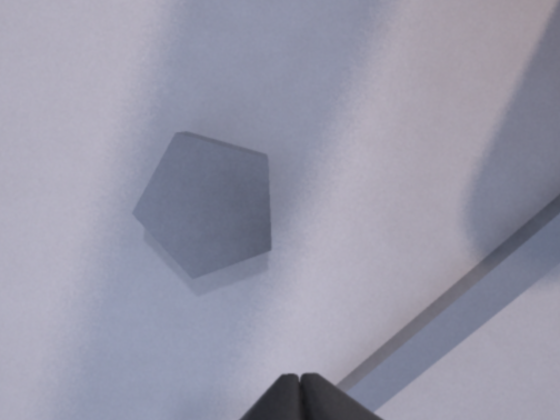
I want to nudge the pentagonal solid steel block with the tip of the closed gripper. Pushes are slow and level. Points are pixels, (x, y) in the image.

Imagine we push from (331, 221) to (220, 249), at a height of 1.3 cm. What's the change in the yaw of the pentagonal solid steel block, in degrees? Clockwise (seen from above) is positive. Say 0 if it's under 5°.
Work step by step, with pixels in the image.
In the image, it goes mostly left.
The center of mass is at (211, 203).
The push's line passes below the center of mass.
Pushing left, below the center of mass, turns it clockwise.
Answer: 47
